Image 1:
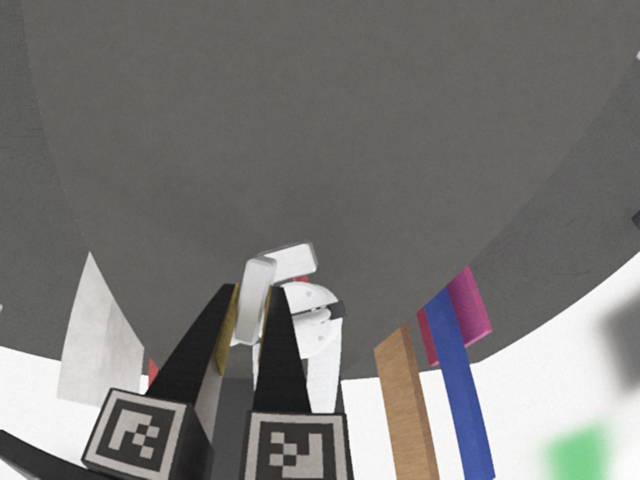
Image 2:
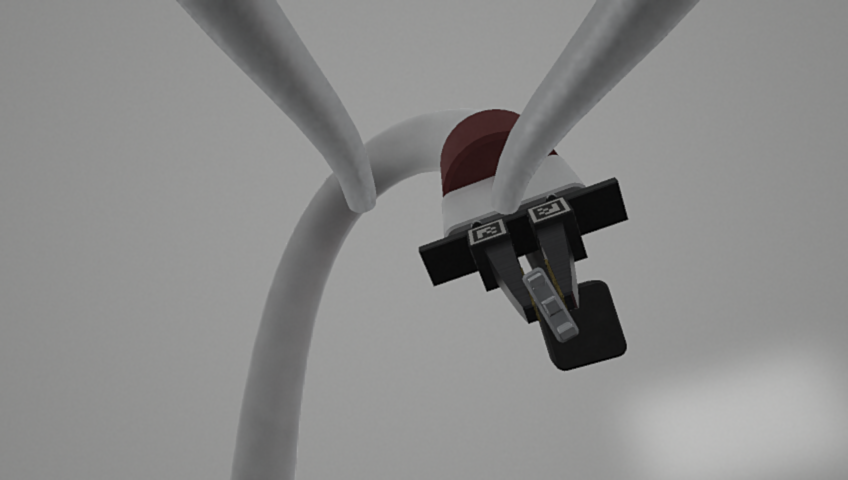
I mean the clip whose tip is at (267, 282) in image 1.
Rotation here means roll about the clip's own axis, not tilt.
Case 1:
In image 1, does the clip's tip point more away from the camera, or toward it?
away

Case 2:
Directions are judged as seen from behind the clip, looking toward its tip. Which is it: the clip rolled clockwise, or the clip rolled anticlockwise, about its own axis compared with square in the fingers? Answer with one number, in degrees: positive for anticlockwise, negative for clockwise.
-11
